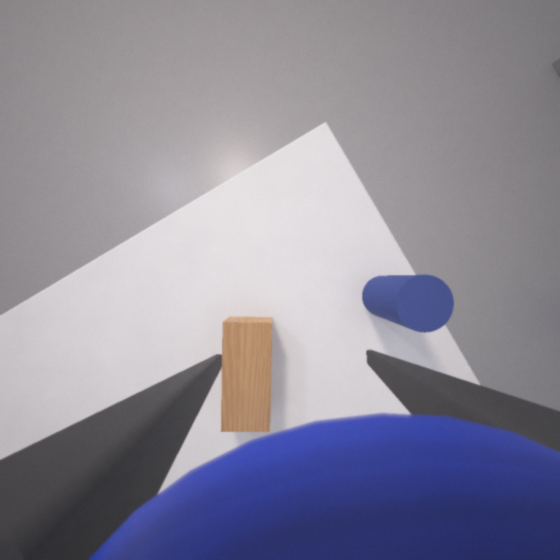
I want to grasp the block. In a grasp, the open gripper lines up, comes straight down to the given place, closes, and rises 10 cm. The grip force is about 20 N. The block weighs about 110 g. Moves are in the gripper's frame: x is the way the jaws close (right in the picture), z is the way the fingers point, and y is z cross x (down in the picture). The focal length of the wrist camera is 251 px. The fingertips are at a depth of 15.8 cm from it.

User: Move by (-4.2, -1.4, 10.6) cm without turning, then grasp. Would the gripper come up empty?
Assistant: Yes

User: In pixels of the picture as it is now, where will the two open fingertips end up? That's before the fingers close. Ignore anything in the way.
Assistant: (203, 314) and (290, 311)

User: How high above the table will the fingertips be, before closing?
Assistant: 1.7 cm

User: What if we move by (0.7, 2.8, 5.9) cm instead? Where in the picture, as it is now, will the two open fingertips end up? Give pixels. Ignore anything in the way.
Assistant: (246, 370) and (351, 367)

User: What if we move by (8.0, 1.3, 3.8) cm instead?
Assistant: (334, 358) and (449, 355)
